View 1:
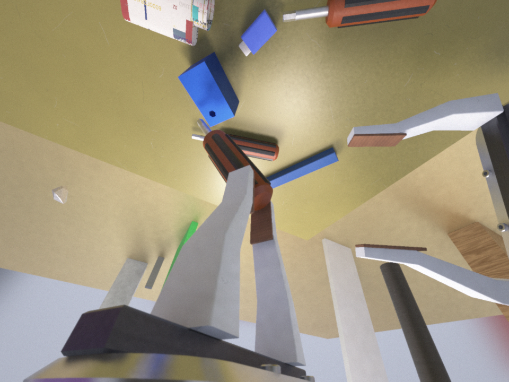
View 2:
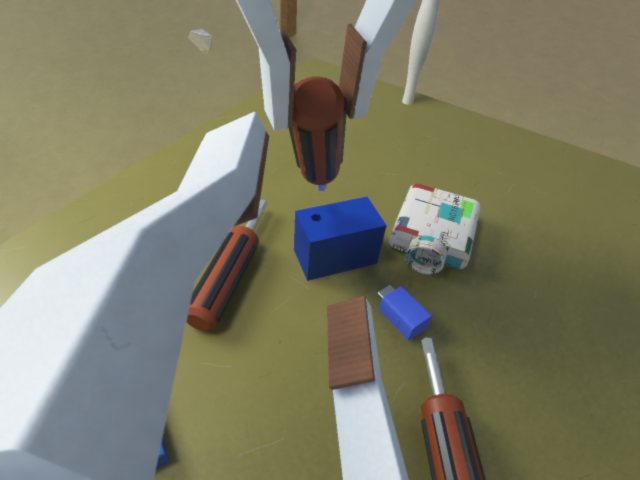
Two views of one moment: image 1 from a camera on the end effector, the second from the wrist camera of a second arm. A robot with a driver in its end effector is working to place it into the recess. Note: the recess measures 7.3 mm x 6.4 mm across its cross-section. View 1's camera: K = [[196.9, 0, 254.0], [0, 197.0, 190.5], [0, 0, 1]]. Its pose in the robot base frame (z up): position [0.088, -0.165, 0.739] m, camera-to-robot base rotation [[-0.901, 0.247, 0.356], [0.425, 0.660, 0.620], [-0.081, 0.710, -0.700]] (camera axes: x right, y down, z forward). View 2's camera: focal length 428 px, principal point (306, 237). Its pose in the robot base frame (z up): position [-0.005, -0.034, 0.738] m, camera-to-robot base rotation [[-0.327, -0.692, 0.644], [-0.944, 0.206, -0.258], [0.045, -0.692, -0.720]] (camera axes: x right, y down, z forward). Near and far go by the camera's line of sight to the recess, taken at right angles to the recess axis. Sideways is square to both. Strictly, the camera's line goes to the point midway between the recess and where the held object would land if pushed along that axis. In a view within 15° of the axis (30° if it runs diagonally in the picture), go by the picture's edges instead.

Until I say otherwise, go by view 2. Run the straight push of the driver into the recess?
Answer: Not yet. Swing the driver's rear end 3 degrees to the right and 34 degrees away from the viewer, pivoting on its tip. Turn it 8 degrees clockwise, as seen from its rear end. Move the driver 2 mm to the left and 7 mm toward the viewer. Then push it straight in.
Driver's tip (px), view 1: (200, 121)
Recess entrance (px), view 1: (212, 113)
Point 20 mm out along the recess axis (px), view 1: (207, 123)
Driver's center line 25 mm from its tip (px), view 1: (209, 134)
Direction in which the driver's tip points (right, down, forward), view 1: [-0.49, -0.64, 0.59]
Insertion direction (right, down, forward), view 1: [0.08, -0.71, 0.70]
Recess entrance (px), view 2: (316, 217)
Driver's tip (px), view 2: (321, 186)
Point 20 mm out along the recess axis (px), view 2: (318, 193)
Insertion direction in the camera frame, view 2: [-0.05, 0.69, 0.72]
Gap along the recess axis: 20 mm
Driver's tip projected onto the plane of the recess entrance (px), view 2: (319, 210)
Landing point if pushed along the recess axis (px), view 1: (205, 112)
